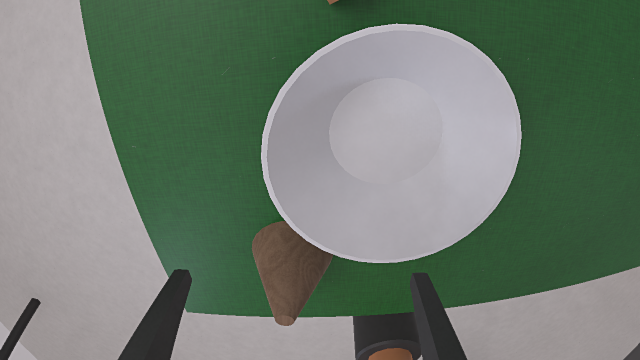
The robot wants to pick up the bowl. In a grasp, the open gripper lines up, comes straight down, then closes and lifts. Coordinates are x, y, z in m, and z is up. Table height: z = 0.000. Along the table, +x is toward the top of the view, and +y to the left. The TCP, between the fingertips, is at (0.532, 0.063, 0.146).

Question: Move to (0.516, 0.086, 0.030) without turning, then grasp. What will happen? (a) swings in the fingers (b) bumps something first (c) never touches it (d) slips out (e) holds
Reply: a
